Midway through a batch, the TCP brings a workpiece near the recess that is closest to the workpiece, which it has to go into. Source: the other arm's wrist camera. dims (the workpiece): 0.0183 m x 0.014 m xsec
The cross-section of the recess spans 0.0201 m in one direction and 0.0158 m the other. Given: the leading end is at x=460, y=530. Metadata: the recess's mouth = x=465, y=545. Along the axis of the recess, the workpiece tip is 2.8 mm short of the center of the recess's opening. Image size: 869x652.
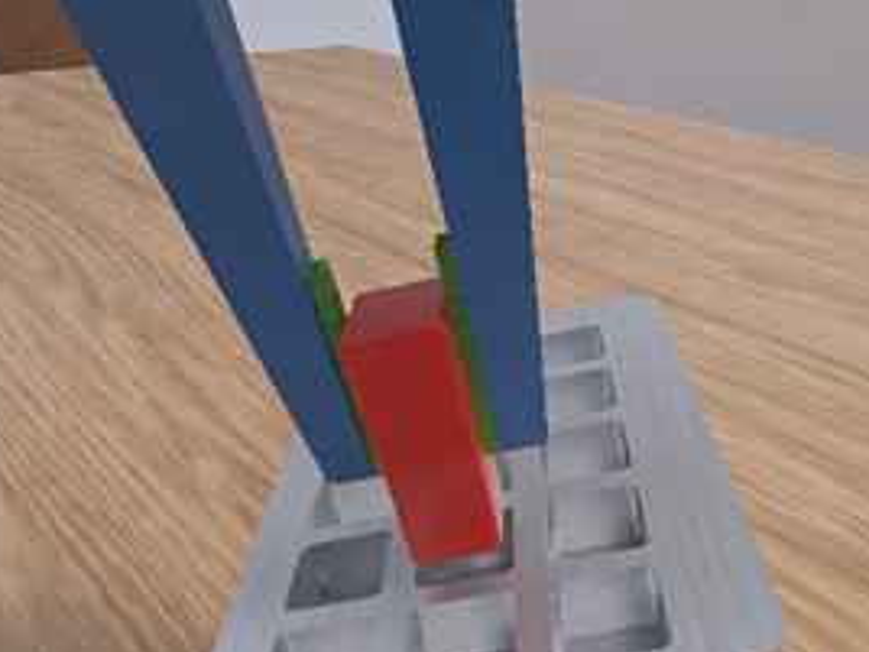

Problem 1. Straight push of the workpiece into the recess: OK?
Yes. It's lined up and straight, so push it straight in.
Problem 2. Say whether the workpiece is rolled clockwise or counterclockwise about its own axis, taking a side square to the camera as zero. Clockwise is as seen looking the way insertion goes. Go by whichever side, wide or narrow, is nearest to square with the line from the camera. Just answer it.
clockwise
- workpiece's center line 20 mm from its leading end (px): x=424, y=406
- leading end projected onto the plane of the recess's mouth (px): x=465, y=546
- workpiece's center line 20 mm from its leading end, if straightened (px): x=424, y=406
